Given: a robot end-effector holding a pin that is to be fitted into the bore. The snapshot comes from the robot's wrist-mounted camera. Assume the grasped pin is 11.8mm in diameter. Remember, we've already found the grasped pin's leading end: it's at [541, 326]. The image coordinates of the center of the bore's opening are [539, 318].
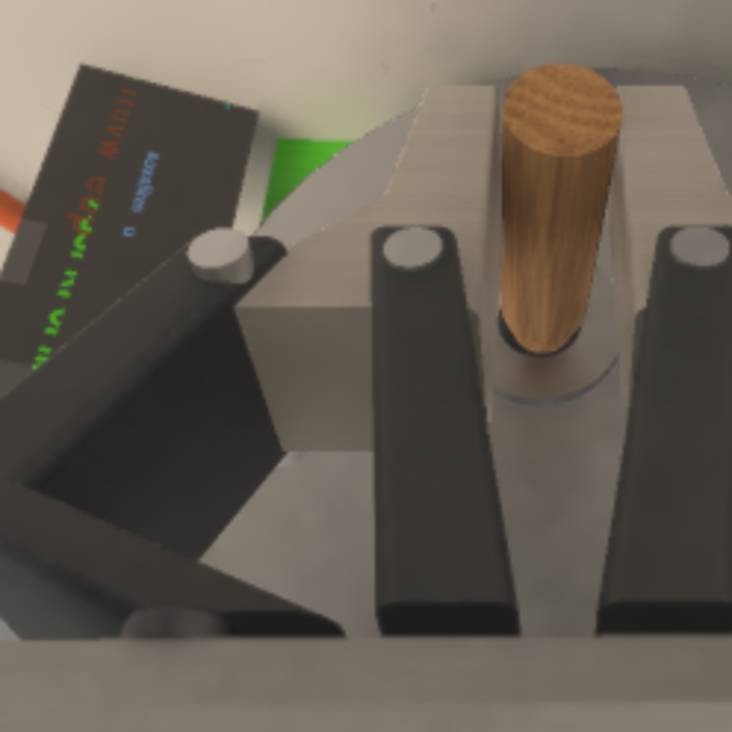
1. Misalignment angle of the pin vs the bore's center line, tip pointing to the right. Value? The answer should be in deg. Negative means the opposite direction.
-2
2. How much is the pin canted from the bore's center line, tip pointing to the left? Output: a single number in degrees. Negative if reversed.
2
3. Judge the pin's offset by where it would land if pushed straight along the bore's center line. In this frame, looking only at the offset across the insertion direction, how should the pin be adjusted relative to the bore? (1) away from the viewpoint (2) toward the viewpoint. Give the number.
1
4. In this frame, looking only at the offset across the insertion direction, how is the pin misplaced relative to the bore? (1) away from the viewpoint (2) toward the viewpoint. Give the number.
2
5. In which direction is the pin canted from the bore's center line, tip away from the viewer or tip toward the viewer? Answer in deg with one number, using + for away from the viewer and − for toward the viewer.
0
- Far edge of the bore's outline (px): [540, 280]
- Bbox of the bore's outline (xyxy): [497, 281, 582, 357]
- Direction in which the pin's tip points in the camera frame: [-0.06, 0.54, 0.84]
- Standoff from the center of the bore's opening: 3 mm
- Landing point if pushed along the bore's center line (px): [541, 335]
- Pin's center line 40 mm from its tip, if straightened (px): [546, 152]
